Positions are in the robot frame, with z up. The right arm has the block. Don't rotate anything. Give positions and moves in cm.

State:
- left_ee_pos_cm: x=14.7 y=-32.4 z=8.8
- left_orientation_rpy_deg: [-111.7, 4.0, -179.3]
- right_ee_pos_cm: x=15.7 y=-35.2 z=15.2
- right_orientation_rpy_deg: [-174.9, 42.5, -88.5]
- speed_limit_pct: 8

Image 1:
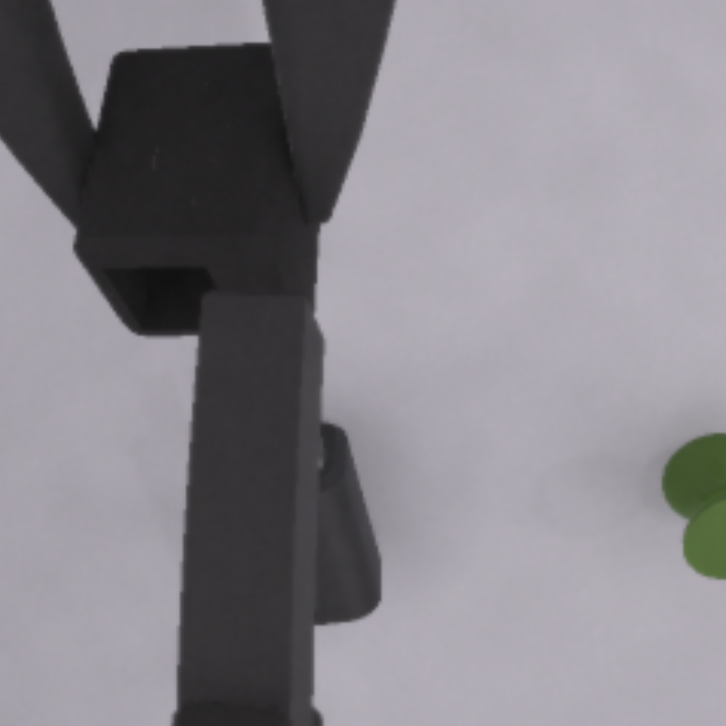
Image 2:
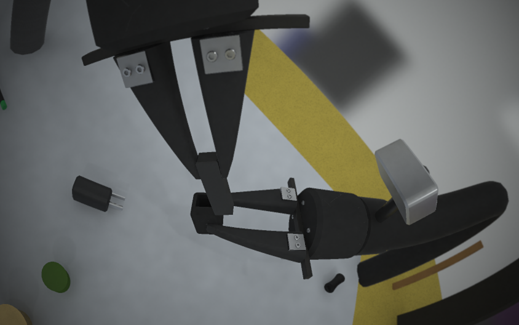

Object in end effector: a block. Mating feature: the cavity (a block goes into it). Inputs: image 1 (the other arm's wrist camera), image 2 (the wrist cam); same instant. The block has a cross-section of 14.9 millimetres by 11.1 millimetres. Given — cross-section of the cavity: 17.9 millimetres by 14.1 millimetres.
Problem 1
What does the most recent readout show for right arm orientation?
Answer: [-174.9, 42.5, -88.5]
